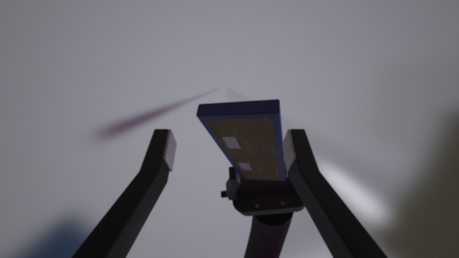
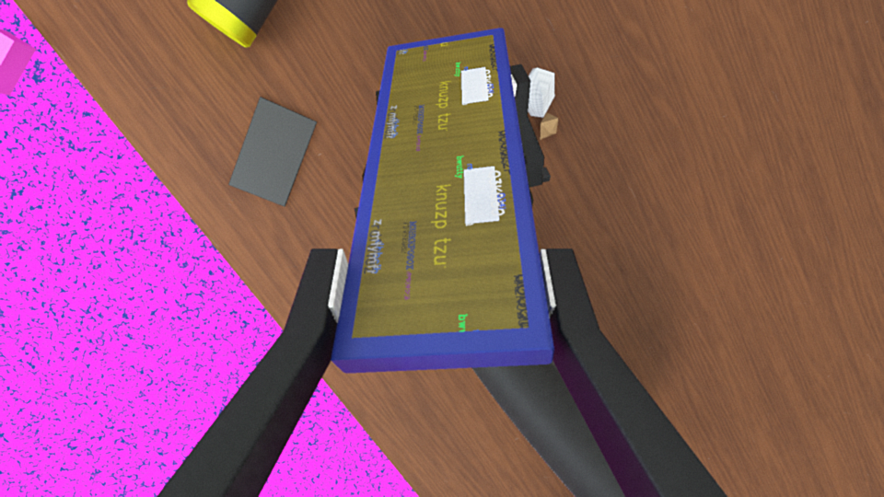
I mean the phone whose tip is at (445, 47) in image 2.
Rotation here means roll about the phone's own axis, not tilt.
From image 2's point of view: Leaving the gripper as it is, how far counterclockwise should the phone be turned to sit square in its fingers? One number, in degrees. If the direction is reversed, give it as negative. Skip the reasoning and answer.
-10

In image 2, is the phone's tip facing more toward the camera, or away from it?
Away

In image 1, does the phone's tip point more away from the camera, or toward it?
Toward
